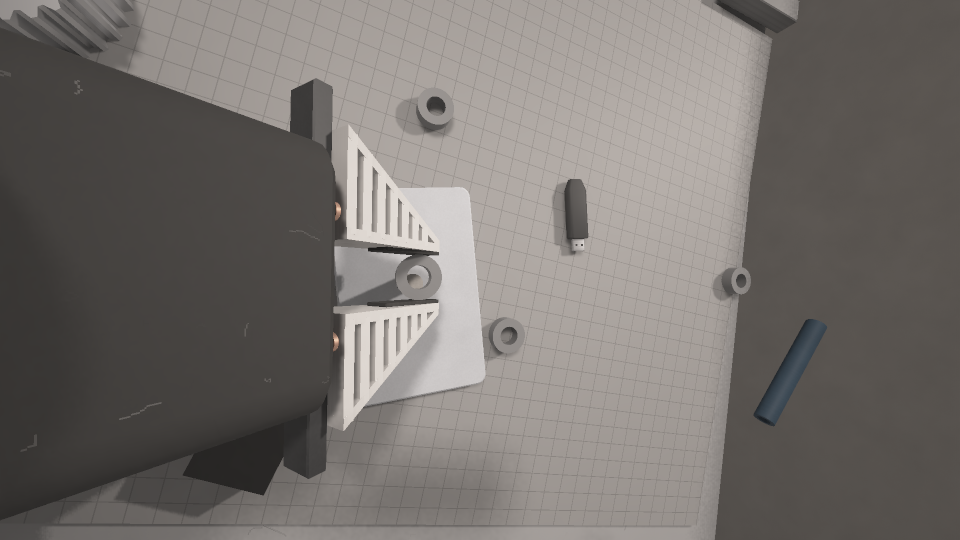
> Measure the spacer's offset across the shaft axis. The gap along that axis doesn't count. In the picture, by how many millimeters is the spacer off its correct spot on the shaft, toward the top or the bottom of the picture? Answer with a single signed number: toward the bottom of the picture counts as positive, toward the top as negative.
-2.8 mm
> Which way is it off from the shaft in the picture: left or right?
Right
